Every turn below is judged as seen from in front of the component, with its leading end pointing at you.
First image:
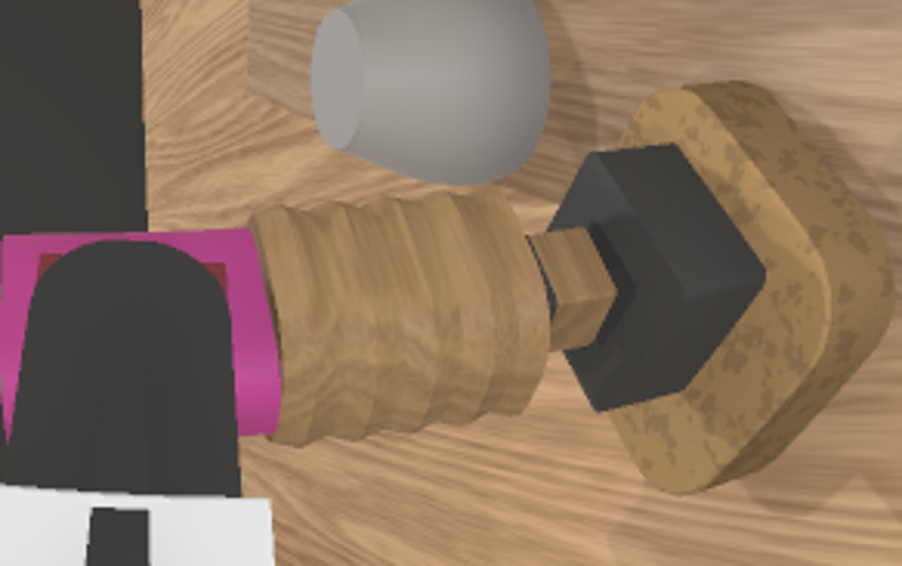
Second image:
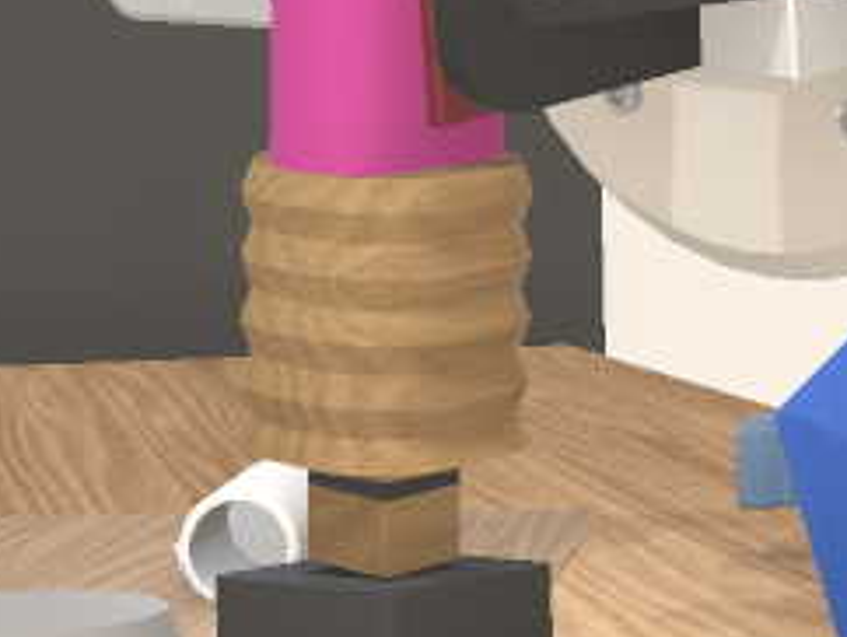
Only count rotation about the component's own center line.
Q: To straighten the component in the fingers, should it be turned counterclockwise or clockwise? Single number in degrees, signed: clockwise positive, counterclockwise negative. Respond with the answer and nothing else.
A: 0.0
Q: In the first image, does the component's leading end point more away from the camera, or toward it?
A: away
